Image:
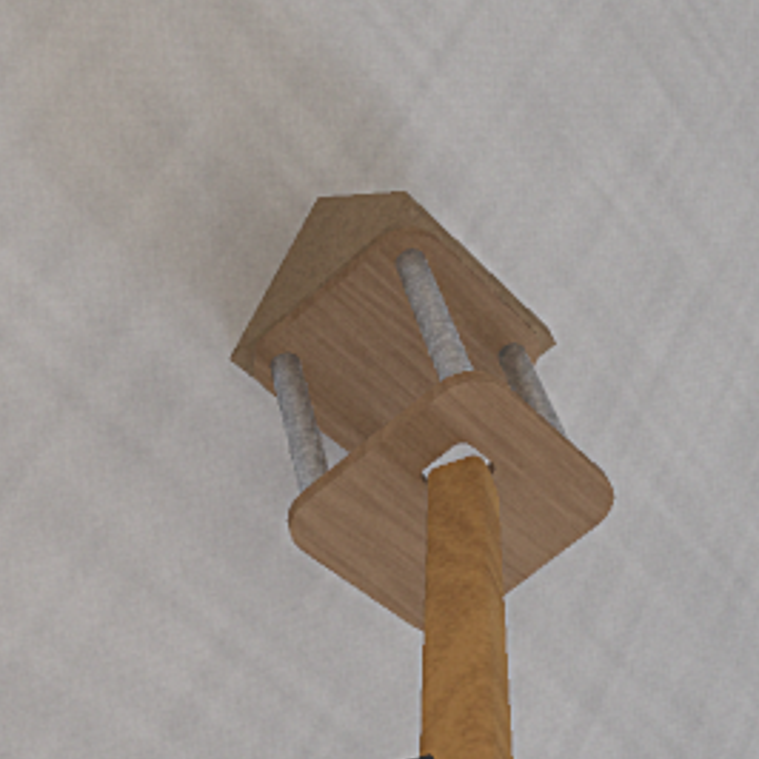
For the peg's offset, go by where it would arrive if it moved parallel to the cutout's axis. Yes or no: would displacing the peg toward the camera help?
Yes
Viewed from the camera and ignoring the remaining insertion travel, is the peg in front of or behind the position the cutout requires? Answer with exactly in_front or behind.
behind
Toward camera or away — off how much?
1 mm away from the camera.
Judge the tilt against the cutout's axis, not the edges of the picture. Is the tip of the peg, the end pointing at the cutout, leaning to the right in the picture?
Yes
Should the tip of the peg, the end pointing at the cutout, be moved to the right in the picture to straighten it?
No
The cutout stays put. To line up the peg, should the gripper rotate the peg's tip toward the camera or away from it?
Rotate the tip 15.1° toward the camera.
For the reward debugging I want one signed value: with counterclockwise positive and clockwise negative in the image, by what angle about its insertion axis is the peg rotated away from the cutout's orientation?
-19.3°
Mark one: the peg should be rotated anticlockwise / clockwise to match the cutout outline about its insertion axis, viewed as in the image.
anticlockwise
